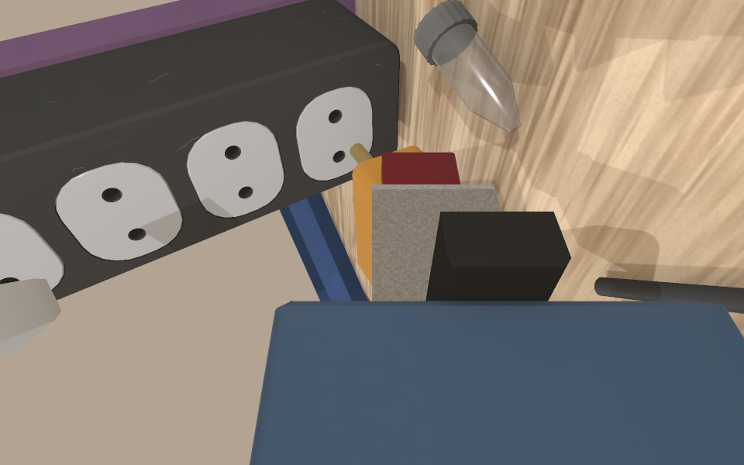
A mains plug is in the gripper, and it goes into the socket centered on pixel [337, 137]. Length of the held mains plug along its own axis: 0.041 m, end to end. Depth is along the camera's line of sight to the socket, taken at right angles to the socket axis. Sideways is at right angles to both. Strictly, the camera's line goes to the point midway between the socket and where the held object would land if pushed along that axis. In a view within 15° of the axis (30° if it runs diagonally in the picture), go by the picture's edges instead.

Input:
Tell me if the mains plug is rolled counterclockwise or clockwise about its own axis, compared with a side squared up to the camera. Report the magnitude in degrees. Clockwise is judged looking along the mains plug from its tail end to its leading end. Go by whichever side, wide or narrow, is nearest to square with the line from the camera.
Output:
Clockwise, 26.8 degrees
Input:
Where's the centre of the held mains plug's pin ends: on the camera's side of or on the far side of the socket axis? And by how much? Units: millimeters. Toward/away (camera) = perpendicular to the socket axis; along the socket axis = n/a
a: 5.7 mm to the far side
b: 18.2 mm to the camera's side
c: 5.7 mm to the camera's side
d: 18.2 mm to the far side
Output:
b
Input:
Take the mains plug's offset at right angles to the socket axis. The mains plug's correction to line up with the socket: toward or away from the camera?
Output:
Away
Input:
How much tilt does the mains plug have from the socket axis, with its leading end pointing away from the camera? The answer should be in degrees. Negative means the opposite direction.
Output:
3.1
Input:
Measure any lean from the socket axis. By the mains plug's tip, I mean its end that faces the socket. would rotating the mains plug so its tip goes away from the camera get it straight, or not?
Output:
no
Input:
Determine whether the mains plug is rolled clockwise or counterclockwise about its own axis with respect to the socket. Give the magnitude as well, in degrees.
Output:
Clockwise, 1.4 degrees
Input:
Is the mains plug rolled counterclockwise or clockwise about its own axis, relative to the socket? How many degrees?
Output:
Clockwise, 1.4 degrees
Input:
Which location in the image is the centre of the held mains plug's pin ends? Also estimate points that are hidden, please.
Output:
[357, 174]
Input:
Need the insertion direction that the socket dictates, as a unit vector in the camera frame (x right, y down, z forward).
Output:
[-0.51, -0.64, 0.57]
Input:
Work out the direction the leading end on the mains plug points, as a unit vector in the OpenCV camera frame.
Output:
[-0.46, -0.64, 0.61]
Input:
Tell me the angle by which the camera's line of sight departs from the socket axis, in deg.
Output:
43.0 degrees
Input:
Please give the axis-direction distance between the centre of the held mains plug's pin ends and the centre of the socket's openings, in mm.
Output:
37.4 mm
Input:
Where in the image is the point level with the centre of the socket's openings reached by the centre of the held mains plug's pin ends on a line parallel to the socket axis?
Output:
[305, 114]
